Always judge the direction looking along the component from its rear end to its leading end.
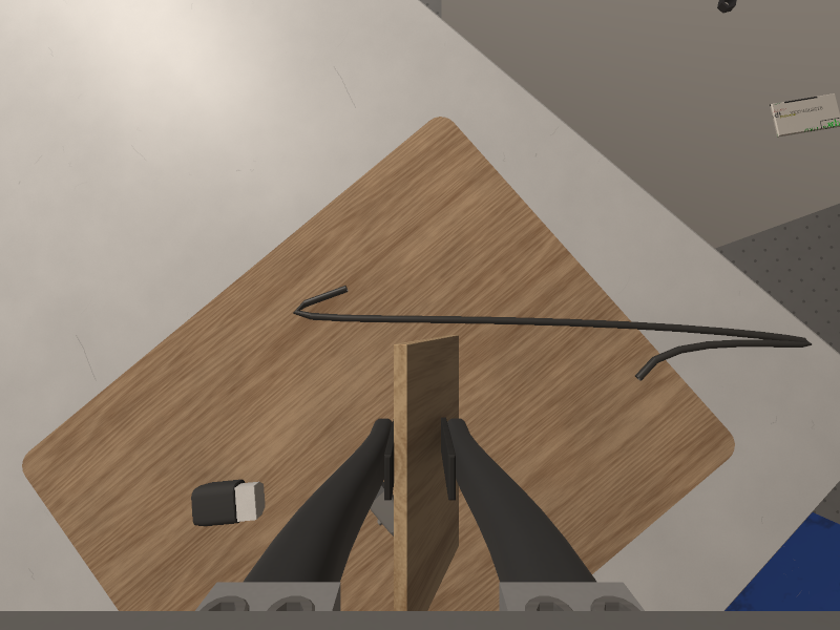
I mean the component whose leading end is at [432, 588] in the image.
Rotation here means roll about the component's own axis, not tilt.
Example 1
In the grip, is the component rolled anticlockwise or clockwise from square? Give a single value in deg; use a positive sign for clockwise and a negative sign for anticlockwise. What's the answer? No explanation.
+19
